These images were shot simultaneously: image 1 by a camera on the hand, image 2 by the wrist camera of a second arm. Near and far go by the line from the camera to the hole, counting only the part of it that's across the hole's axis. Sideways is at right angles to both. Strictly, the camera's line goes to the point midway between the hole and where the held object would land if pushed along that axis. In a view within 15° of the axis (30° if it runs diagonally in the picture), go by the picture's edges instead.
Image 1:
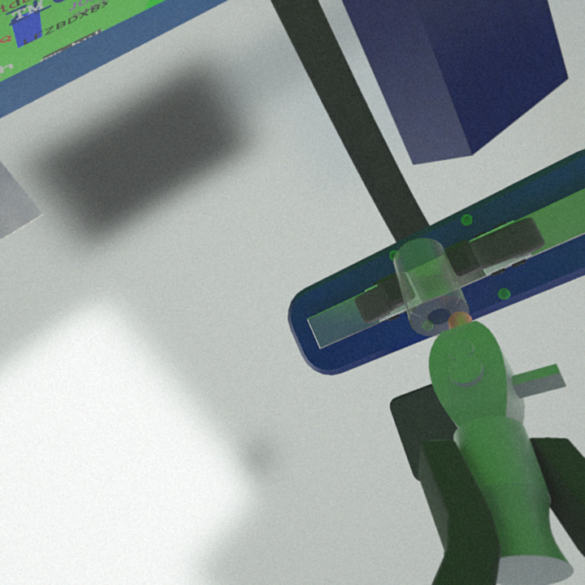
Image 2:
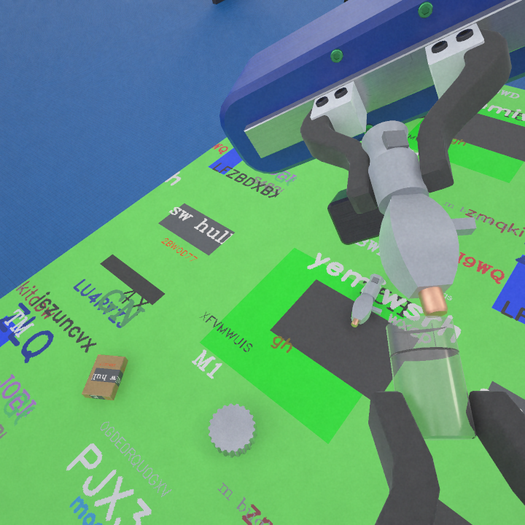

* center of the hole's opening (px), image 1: (439, 316)
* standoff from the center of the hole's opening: 2.3 mm
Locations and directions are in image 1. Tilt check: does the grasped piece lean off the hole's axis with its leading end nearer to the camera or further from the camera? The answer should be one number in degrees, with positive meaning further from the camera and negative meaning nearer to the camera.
3
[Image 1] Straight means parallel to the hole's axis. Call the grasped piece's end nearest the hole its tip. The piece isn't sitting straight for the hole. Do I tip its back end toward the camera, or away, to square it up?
Away
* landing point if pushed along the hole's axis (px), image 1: (456, 311)
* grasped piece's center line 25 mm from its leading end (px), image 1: (481, 404)
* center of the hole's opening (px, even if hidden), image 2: (418, 325)
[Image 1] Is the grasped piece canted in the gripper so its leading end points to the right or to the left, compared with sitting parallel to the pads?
right
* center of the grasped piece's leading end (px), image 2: (436, 314)
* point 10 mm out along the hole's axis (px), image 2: (412, 284)
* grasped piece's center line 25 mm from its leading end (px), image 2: (410, 224)
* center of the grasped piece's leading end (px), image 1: (459, 318)
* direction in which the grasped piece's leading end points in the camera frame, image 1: [0.09, -0.66, 0.74]
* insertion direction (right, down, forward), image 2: [0.00, 0.91, -0.42]
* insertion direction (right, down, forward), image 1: [0.00, -0.67, 0.75]
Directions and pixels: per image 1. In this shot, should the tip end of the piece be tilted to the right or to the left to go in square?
It should be tilted to the left.
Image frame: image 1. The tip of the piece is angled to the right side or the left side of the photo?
It is angled to the right side.
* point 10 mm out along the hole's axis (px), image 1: (449, 346)
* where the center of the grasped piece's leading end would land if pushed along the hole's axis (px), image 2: (438, 324)
